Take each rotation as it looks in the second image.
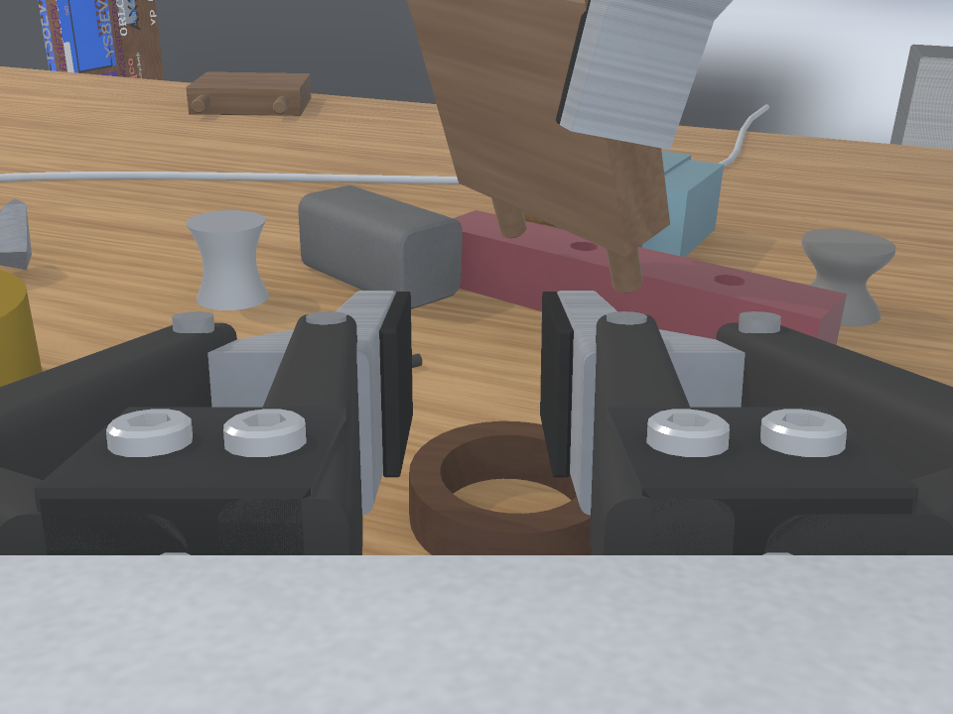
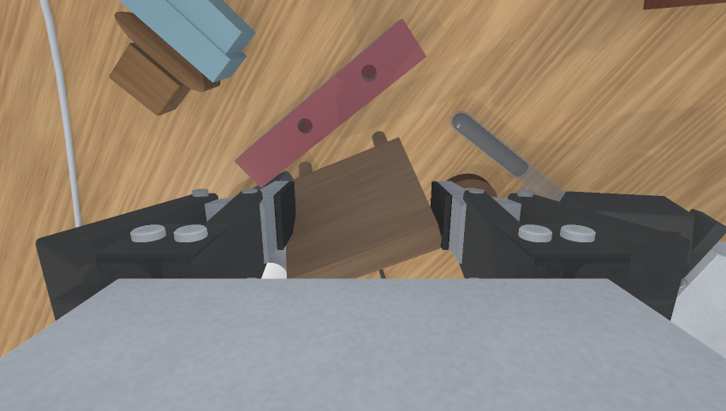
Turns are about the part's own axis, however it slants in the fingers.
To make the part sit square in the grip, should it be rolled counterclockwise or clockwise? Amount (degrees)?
19° clockwise
